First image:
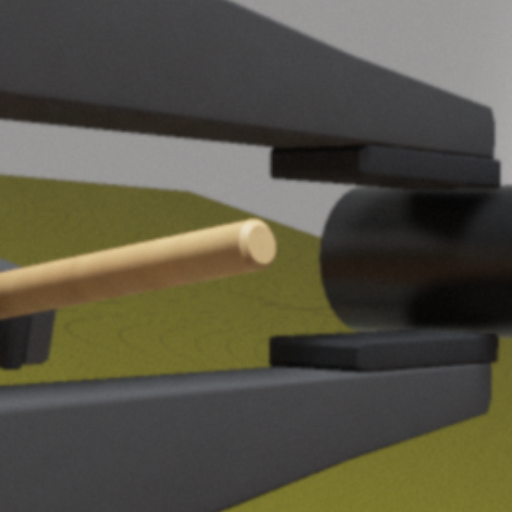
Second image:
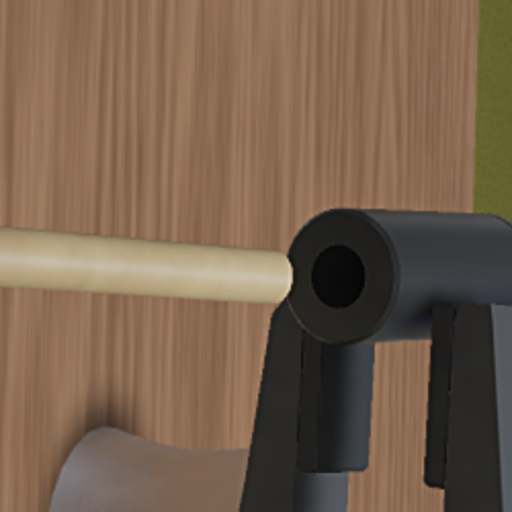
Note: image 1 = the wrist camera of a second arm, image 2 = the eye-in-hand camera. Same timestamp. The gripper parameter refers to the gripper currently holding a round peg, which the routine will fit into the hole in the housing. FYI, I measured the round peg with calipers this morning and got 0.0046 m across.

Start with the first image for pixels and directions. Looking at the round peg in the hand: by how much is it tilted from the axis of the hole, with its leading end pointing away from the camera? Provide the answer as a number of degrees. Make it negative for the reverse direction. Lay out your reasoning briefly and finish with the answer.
Leading end at (261, 244)
30 mm back along its center line: (40, 288)
If it were straight, that would be at (23, 241)
The difference has a component of 13.7 px away from the camera
At about 8.0 px/mm, that's 13.7 / 8.0 = 1.7 mm
Its back end leans asin(1.7 / 30) = 3° that way, so its leading end points towards the camera
Answer: -3

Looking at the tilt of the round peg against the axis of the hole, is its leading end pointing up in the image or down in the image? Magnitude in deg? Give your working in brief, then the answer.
Leading end at (261, 244)
30 mm back along its center line: (40, 288)
If it were straight, that would be at (23, 241)
The difference has a component of 46.7 px down in the image
At about 10.1 px/mm, that's 46.7 / 10.1 = 4.6 mm
Its back end leans asin(4.6 / 30) = 9° that way, so its leading end points up in the image
Answer: 9° up

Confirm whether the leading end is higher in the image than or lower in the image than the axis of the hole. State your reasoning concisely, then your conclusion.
Leading end at (261, 244), hole at (361, 259)
Gap along the axis ≈ 11.0 mm
Pushed straight in, it lands at (361, 245)
Its miss has a component of 13.8 px up in the image
Scale that way ≈ 11.65 px/mm
Offset = 13.8 / 11.65 = 1.2 mm
Answer: higher
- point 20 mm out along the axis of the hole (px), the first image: (184, 256)
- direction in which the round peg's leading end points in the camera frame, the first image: [0.85, -0.12, -0.52]
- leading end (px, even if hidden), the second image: (277, 277)
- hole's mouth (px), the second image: (338, 276)
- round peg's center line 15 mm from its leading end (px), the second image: (144, 267)
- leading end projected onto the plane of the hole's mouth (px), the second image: (349, 276)

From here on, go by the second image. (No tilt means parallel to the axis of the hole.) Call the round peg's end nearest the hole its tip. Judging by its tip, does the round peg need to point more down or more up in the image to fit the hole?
up

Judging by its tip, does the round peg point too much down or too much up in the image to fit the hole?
down
